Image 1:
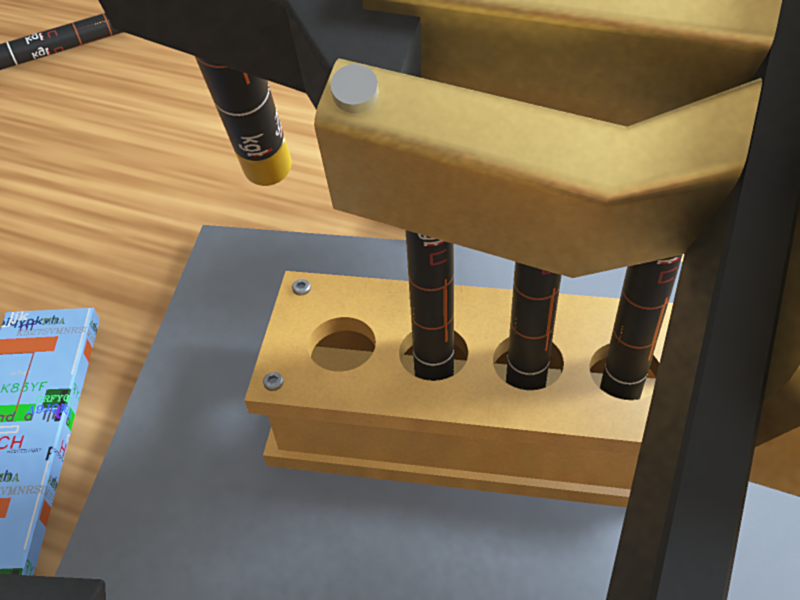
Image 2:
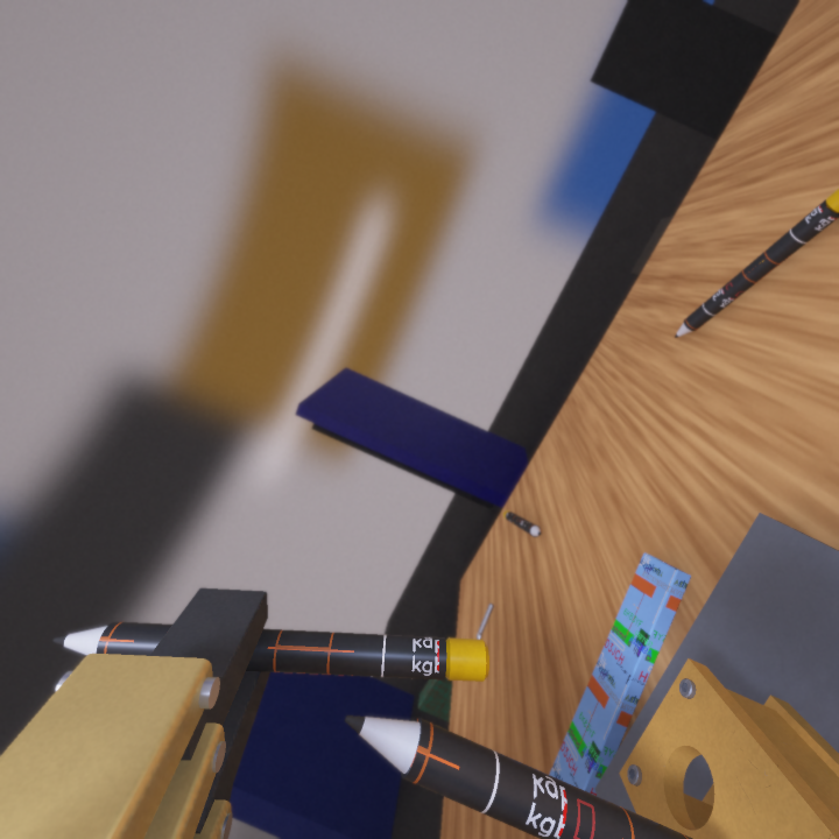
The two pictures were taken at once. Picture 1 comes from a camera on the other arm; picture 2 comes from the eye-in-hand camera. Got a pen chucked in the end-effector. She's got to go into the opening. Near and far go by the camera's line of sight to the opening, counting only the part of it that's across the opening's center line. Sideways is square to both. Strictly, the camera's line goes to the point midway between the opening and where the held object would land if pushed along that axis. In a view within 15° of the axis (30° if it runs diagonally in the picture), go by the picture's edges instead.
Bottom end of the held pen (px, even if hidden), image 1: (267, 166)
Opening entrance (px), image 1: (341, 343)
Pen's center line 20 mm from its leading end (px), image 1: (247, 110)
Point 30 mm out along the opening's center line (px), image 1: (327, 257)
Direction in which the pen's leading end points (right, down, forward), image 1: [0.03, 0.33, 0.94]
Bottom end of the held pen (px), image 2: (486, 660)
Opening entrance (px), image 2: (687, 785)
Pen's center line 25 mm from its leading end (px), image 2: (389, 655)
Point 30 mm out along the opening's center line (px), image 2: (572, 734)
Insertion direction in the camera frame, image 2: [0.91, 0.41, 0.01]
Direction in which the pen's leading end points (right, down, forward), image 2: [1.00, 0.06, 0.03]
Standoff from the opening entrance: 52 mm
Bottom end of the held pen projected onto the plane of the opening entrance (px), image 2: (671, 742)
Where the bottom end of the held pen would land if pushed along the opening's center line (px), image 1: (304, 331)
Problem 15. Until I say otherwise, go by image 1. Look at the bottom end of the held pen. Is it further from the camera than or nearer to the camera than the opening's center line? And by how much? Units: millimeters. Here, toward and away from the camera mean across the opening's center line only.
6 mm further
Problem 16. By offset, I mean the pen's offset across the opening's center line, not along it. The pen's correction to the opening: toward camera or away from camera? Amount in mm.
Toward camera, 6 mm.
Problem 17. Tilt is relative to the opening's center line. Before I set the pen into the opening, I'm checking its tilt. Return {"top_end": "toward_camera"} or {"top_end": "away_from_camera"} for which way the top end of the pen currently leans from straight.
{"top_end": "toward_camera"}
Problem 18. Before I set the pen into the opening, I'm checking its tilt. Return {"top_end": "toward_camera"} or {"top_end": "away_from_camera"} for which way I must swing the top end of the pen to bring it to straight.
{"top_end": "away_from_camera"}
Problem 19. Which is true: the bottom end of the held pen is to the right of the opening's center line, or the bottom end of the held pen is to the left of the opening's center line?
Left
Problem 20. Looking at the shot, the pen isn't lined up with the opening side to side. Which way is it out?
Left
